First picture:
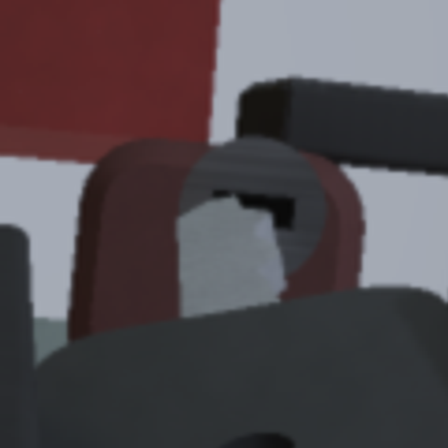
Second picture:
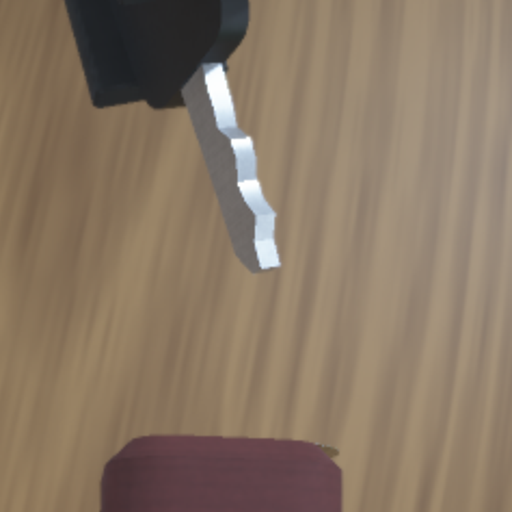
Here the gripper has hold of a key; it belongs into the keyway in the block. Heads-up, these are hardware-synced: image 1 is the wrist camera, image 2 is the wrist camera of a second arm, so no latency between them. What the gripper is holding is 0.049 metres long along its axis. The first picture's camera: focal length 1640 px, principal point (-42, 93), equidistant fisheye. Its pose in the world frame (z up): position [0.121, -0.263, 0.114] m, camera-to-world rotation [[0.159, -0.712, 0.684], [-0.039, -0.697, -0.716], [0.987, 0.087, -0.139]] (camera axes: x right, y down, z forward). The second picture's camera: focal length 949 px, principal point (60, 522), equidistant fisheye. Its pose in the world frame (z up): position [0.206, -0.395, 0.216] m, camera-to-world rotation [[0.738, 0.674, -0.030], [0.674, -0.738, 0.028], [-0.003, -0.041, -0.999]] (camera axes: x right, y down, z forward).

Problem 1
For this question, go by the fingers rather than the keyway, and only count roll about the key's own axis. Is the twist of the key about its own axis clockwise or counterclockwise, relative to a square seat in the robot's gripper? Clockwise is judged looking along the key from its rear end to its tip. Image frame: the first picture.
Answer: Counterclockwise
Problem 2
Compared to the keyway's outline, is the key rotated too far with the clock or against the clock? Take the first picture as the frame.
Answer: against
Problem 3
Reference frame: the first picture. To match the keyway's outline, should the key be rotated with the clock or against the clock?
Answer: with
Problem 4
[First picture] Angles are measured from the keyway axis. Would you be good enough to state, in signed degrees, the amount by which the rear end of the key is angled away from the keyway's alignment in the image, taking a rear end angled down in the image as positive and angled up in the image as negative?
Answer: +18°
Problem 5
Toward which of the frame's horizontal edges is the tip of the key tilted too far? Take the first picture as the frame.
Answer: Toward the top edge
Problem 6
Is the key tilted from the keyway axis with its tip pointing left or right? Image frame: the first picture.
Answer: Left
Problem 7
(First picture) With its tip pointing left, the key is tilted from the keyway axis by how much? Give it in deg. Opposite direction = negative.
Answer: 3
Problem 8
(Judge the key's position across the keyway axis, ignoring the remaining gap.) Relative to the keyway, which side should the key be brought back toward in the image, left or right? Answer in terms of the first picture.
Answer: Right
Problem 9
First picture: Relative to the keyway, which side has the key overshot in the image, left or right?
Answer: Left
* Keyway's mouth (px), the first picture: (252, 210)
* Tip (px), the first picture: (224, 213)
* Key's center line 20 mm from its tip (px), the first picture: (237, 310)
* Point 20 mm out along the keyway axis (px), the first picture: (252, 210)
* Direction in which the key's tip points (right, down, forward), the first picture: [0.11, -0.24, 0.97]
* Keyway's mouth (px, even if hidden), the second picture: (277, 452)
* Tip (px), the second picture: (266, 269)
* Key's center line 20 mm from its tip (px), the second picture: (211, 106)
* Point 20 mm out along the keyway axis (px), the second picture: (274, 267)
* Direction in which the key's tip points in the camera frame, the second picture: [0.27, 0.96, 0.00]
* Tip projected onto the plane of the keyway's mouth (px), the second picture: (268, 455)
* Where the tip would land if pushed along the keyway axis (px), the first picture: (228, 212)
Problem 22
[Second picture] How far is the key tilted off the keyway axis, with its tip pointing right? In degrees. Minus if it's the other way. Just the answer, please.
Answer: 16
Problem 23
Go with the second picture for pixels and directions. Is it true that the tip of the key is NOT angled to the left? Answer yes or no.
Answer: yes
